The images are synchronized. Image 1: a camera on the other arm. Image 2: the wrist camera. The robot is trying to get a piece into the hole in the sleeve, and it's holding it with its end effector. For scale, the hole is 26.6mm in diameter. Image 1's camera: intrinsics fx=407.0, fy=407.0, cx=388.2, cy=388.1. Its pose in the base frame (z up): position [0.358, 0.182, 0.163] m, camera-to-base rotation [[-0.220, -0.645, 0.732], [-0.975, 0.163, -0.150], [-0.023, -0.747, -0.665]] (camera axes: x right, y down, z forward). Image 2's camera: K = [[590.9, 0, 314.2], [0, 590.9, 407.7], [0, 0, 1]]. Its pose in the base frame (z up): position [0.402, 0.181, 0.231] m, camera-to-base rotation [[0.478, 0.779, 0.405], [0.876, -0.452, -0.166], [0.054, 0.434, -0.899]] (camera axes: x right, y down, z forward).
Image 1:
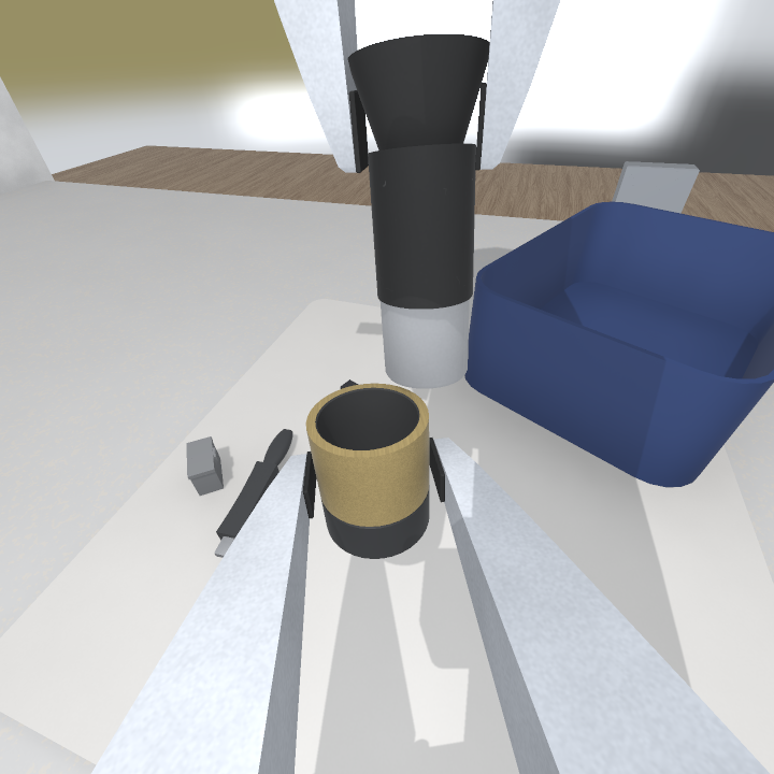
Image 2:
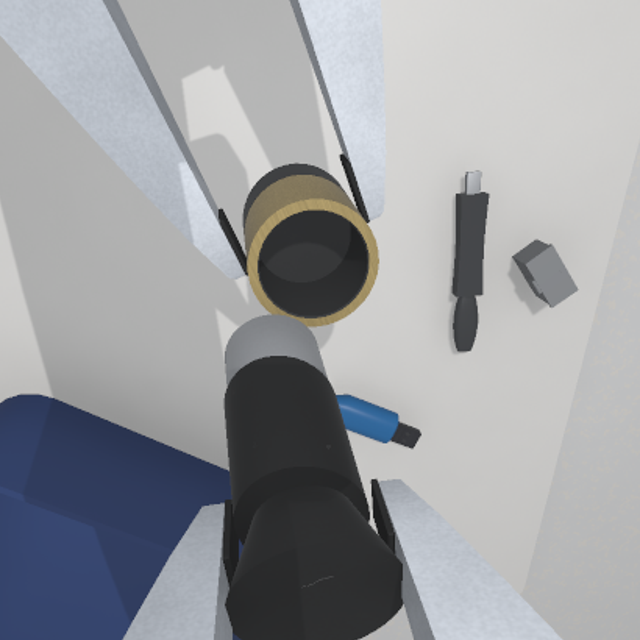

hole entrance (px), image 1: [367, 415]
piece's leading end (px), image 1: [426, 370]
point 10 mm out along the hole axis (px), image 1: [364, 383]
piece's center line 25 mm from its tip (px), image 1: [424, 286]
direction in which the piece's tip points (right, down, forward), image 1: [0.06, 0.89, 0.46]
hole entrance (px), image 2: [314, 266]
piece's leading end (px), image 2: [271, 353]
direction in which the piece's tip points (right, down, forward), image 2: [-0.16, -0.62, 0.77]
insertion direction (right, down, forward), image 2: [-0.13, -0.55, 0.82]
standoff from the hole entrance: 2.3 mm
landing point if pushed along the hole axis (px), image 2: [270, 349]
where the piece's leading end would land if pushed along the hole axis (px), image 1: [426, 377]
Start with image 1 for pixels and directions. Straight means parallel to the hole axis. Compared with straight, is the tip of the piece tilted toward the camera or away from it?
The tip is tilted 5° toward the camera.
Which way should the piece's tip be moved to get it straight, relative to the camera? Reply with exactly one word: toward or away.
away
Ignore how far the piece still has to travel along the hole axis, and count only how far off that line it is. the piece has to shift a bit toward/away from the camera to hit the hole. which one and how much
toward, 17.8 mm
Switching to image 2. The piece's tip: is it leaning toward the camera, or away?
toward
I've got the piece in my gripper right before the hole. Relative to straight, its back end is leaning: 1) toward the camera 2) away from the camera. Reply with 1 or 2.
2
